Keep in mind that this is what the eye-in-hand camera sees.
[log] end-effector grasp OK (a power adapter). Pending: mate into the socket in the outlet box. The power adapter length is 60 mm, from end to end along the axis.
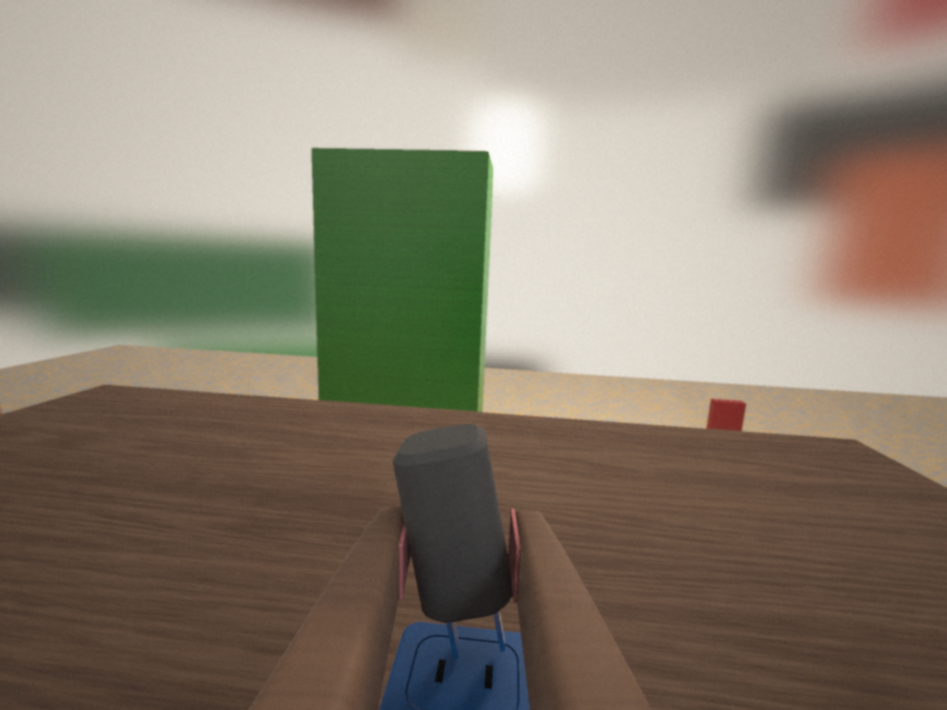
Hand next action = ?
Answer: Swing the power adapter's top 13 degrees right and 6 degrees to the near side, pivoting on its tip. Twist it 6 degrees clockwise, as seen from its top. Shift the power adapter 4 mm left and 6 mm to the near side. Then push it straight in.

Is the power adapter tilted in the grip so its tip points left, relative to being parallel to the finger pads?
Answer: No

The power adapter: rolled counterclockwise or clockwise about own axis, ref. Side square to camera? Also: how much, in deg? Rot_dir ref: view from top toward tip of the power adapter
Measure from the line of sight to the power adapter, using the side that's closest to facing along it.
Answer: 7 degrees clockwise
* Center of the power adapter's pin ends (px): (479, 647)
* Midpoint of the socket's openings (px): (464, 673)
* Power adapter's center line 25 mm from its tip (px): (463, 561)
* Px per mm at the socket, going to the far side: 3.4
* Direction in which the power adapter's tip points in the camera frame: [0.18, 0.98, 0.08]
